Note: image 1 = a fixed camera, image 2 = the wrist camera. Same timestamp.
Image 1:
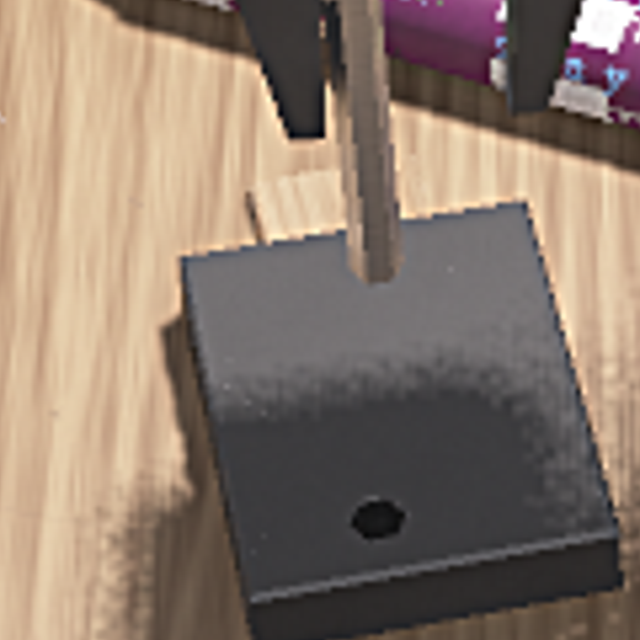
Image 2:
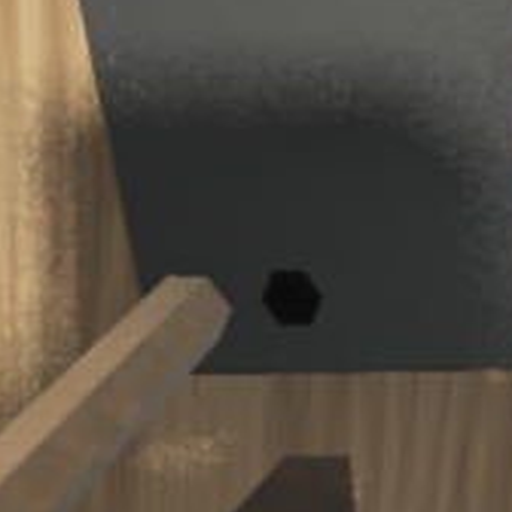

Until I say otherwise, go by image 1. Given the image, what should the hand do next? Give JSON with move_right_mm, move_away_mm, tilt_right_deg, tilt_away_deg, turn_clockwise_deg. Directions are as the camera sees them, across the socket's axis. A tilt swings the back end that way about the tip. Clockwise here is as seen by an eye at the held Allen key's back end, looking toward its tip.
{"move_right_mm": -1.6, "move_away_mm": -10.7, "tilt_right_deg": 2, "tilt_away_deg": 5, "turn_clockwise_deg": -1}
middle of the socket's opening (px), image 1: (378, 518)
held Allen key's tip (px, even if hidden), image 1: (377, 266)
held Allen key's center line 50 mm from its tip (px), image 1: (352, 13)
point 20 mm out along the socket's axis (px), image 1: (372, 417)
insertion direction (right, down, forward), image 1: [-0.03, 0.78, 0.63]
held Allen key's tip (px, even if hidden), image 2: (195, 307)
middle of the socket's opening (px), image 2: (291, 298)
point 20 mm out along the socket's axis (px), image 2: (239, 353)
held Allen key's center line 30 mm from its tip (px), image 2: (45, 460)
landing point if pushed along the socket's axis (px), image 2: (304, 211)
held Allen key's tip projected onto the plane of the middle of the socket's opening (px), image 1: (386, 456)
